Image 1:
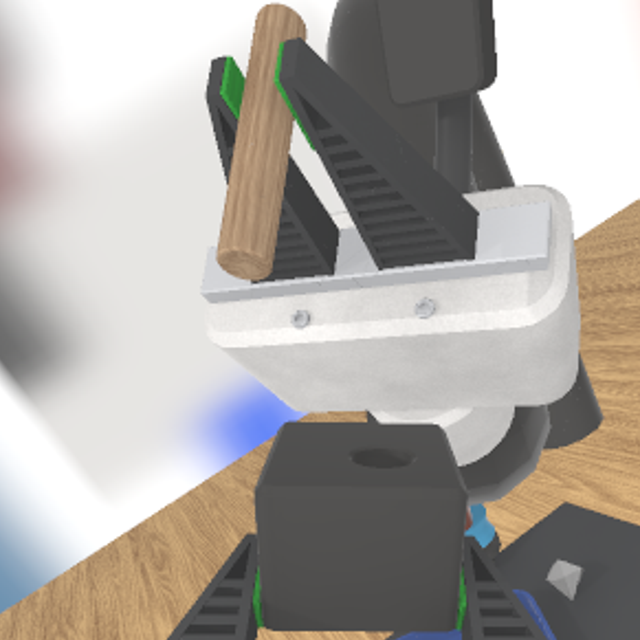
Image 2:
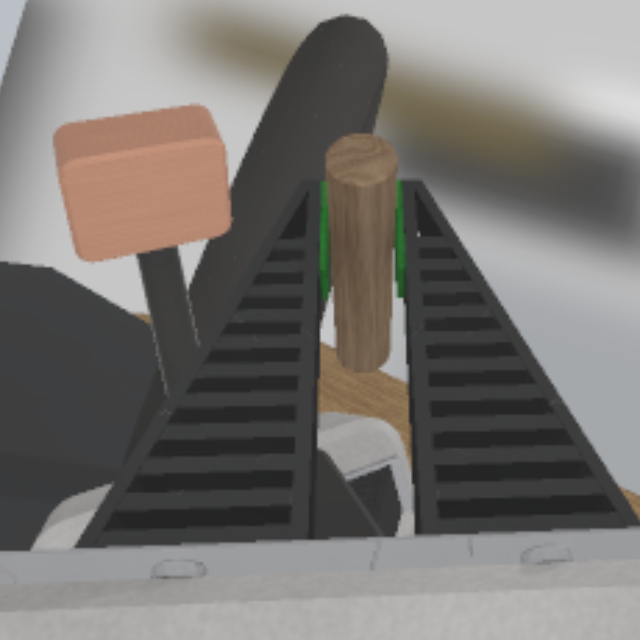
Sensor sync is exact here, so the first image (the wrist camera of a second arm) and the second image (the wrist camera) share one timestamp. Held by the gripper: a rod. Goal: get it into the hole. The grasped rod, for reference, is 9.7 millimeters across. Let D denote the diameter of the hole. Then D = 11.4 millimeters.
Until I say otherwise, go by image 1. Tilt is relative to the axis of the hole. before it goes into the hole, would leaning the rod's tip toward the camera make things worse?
yes
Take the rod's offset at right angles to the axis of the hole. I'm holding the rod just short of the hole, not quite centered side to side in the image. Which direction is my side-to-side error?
Leftward.
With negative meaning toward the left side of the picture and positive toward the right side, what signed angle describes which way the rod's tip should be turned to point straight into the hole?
+8°
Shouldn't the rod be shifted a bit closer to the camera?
Yes
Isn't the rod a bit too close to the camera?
No
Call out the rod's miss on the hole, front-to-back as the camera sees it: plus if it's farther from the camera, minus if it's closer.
+13.8 mm
